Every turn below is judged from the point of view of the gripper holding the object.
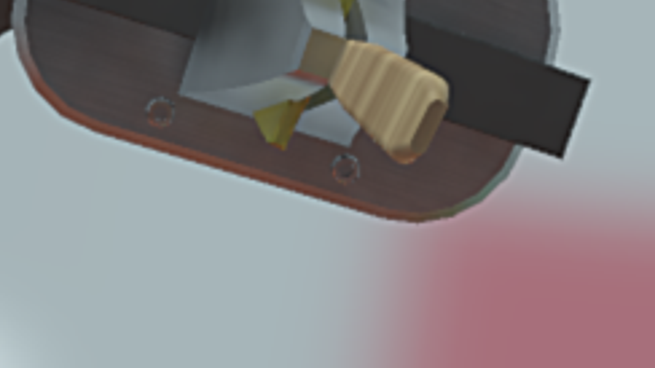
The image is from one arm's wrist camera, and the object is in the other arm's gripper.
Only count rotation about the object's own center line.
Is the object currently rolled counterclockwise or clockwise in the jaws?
counterclockwise
